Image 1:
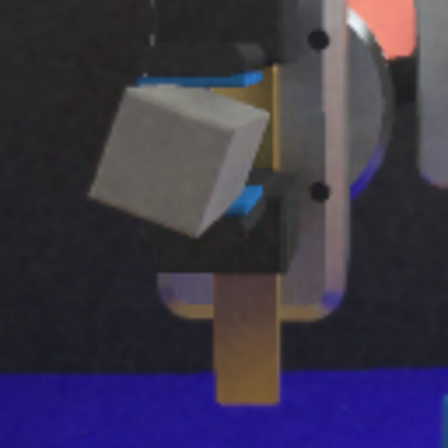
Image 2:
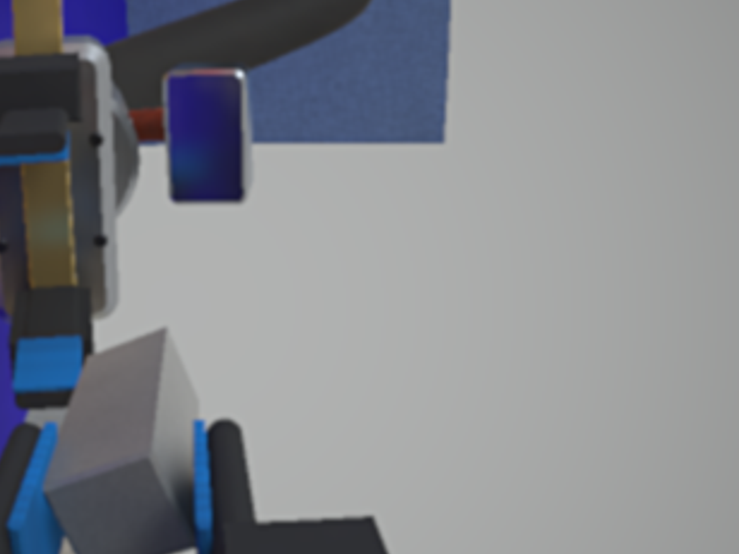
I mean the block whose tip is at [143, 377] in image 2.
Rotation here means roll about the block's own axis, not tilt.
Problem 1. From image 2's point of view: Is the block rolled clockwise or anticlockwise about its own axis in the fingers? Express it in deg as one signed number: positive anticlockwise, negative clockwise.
20

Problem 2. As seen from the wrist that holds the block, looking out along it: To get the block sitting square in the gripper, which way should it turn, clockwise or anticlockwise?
Clockwise

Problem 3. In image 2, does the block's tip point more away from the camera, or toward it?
Away
